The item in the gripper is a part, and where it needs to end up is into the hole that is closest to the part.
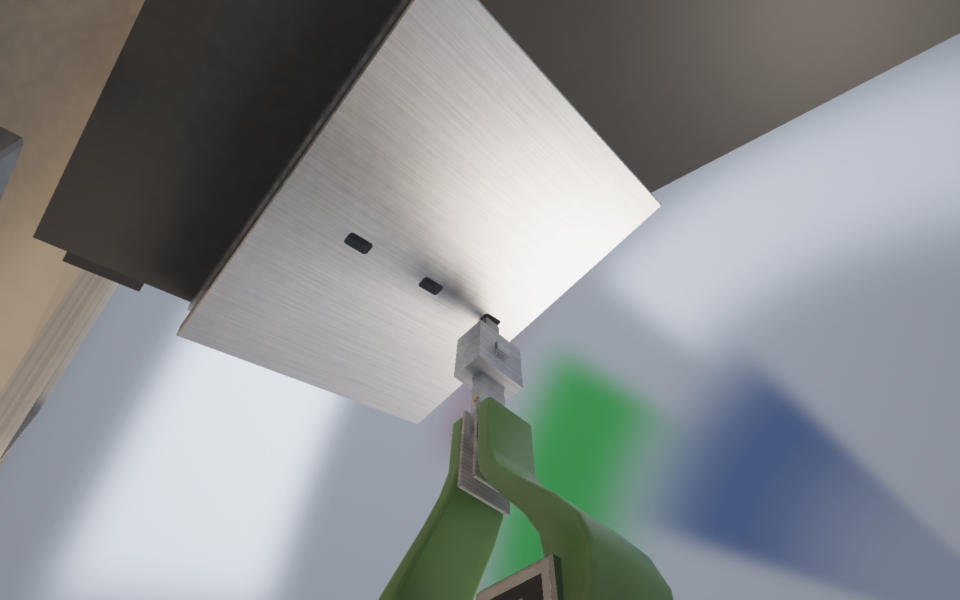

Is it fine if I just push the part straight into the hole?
No. Swing the part's rear end 11 degrees to the right and 11 degrees further from the camera, pivoting on its tip. Then push it straight in.
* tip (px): (489, 323)
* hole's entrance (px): (489, 321)
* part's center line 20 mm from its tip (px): (488, 357)
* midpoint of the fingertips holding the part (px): (492, 420)
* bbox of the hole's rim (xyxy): [477, 312, 501, 329]
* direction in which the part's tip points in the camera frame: [0.02, -0.53, 0.85]
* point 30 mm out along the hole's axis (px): (511, 382)
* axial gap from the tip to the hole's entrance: 0.9 mm
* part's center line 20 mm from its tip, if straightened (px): (502, 362)
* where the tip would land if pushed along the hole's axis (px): (488, 321)
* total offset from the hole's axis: 0.5 mm
